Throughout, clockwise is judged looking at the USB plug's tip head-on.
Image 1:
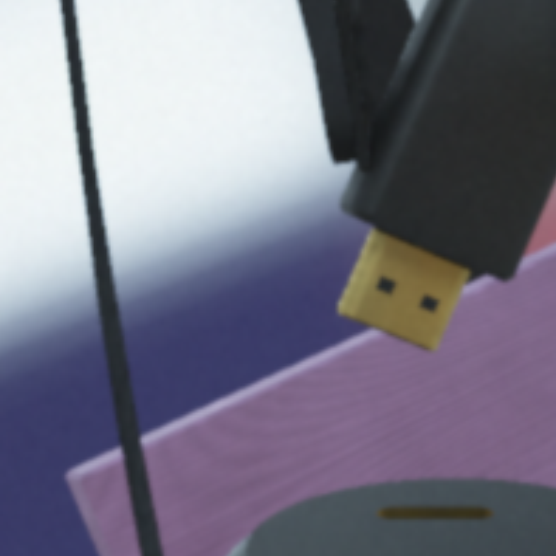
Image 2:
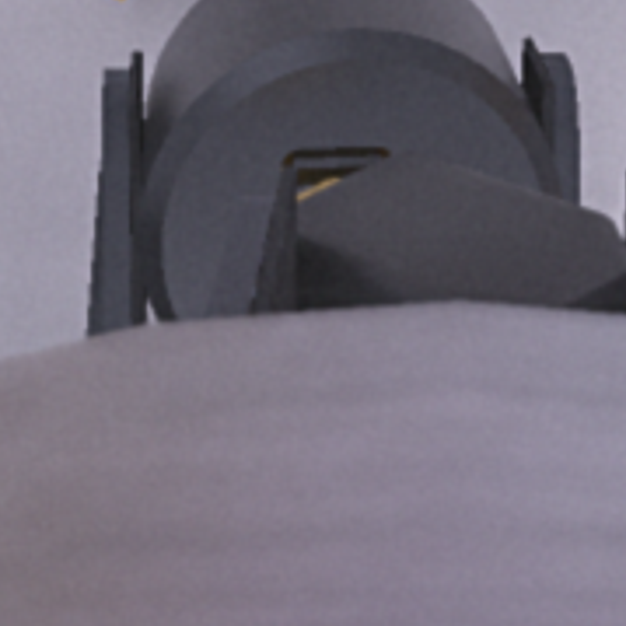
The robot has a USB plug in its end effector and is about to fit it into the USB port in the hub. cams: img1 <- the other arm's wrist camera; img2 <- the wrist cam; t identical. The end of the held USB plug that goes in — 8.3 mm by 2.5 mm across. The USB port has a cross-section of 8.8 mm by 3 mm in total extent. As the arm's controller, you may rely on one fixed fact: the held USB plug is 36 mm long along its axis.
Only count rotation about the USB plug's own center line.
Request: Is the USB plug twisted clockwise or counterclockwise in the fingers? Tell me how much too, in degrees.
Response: Clockwise, 19.3°
